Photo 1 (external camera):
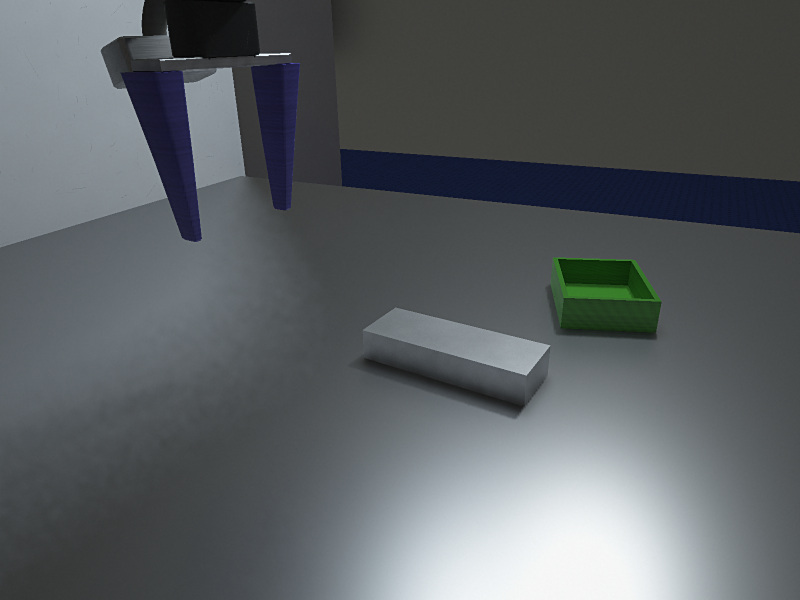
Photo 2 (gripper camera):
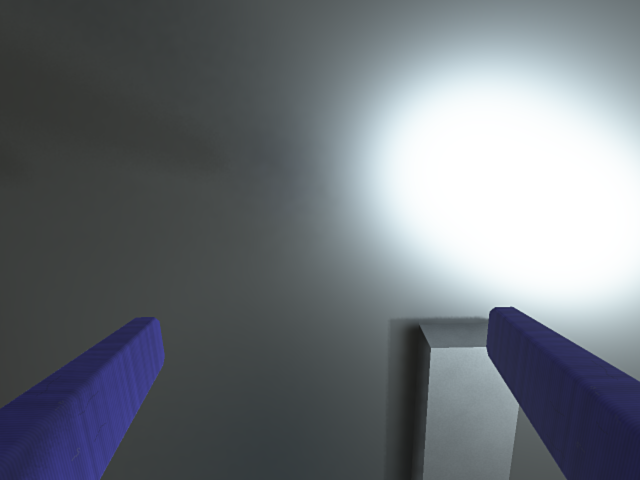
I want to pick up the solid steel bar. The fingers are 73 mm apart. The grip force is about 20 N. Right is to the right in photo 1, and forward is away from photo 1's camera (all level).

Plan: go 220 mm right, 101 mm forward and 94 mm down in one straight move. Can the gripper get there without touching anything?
No
